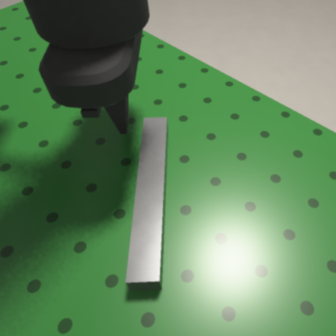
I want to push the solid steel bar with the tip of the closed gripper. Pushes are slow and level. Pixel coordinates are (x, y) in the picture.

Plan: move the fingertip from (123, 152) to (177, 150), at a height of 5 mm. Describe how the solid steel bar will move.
It slides, and turns clockwise by about 25° (seen from above).
